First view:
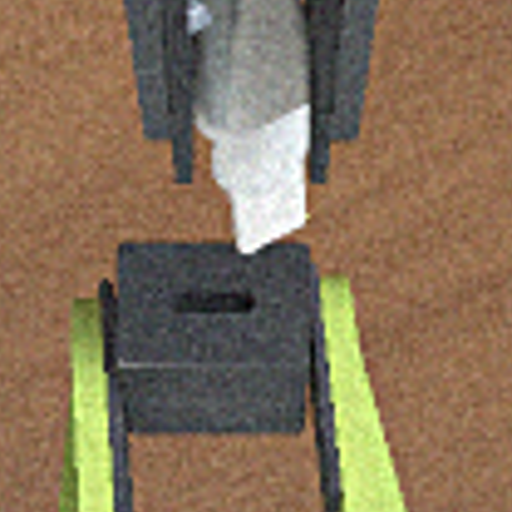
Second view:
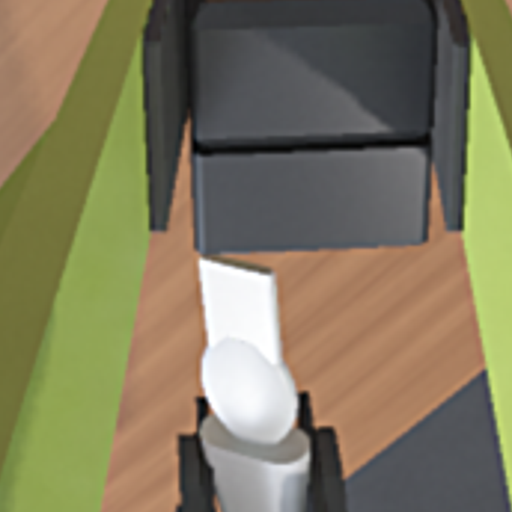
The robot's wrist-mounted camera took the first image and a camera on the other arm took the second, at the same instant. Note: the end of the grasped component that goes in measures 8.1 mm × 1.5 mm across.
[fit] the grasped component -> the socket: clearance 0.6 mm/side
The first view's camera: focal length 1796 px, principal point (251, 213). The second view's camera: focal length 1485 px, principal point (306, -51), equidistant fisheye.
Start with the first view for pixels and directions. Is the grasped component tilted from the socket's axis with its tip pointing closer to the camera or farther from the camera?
Closer
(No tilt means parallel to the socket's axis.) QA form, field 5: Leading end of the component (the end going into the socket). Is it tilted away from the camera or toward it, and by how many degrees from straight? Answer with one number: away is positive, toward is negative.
-5°
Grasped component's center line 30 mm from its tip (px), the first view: (253, 64)
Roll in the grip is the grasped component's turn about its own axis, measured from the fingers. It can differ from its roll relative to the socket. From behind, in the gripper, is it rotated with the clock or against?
against
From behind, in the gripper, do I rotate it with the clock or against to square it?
with
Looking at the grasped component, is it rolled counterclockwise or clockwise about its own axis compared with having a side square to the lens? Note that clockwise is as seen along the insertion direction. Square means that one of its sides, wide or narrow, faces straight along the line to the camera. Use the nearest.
Counterclockwise
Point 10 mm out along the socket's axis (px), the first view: (210, 262)
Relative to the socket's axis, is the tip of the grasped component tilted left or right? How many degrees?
Right, 4°
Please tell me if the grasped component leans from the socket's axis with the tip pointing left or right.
Right
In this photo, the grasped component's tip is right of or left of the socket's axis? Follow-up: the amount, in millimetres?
Right, 6.4 mm
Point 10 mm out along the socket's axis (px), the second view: (304, 297)
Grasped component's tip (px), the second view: (236, 264)
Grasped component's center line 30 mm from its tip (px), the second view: (257, 470)
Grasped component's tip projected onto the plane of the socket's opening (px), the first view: (271, 267)
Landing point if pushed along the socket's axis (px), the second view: (235, 191)
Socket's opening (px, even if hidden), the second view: (305, 210)
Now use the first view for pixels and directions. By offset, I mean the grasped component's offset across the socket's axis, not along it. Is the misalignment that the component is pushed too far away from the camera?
Yes
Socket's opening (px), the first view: (212, 301)
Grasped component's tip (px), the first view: (271, 234)
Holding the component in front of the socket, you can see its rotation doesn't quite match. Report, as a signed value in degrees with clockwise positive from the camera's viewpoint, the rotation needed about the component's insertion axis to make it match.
+29 degrees
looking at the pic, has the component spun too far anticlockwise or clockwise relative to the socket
anticlockwise
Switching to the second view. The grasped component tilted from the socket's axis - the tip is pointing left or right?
Left
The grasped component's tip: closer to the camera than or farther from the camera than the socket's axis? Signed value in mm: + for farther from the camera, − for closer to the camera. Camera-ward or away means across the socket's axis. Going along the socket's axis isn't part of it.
3.5
